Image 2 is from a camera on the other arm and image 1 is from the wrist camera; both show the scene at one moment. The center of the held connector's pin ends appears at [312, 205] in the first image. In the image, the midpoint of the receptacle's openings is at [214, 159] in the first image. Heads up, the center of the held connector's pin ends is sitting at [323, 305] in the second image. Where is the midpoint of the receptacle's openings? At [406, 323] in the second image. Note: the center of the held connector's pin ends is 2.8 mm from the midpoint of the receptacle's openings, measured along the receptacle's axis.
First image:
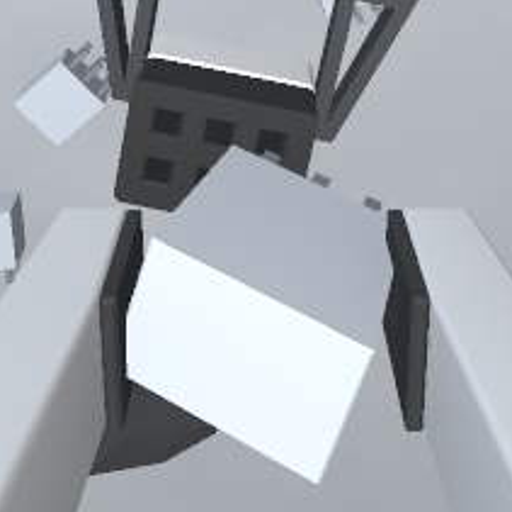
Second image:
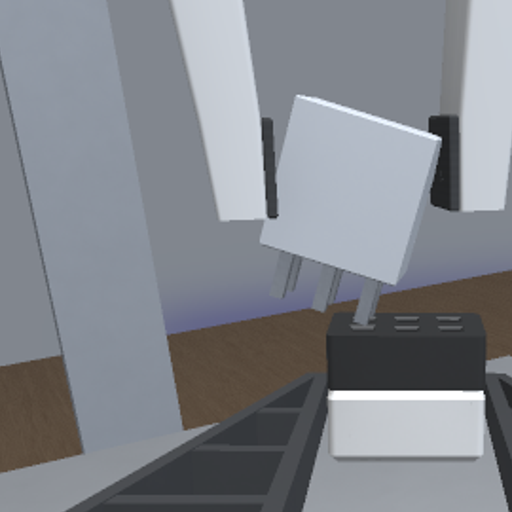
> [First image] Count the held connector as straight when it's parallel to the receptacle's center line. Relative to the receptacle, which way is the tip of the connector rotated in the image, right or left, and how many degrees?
Right, 15.7 degrees
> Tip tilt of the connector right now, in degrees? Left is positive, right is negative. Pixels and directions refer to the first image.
-15.7°
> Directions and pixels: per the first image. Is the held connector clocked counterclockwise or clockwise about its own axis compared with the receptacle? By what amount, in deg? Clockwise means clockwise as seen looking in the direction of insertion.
clockwise, 6.5 deg
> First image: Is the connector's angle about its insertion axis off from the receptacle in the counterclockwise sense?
No.
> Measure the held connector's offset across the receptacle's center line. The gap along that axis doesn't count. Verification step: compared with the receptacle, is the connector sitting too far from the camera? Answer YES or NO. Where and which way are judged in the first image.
YES
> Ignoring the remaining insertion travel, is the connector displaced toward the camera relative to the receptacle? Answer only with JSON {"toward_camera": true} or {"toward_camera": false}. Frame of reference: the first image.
{"toward_camera": false}
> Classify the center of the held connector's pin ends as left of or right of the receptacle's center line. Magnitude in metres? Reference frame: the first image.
right, 0.0150 m
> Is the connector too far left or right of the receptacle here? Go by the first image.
right
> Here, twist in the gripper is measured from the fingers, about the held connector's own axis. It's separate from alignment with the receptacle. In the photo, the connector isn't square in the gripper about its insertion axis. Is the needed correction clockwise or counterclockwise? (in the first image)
Counterclockwise
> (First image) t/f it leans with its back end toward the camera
true
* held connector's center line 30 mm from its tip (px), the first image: [248, 330]
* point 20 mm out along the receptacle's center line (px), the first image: [199, 236]
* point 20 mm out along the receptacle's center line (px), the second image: [407, 214]
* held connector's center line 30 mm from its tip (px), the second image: [366, 146]
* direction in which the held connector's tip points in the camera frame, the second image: [-0.29, 0.92, 0.27]
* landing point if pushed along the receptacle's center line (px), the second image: [323, 320]
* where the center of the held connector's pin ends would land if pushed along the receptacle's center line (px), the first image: [311, 195]
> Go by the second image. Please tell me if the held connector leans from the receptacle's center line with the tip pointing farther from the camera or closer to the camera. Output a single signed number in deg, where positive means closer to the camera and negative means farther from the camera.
-1.4
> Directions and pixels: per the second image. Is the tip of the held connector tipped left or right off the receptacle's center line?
left
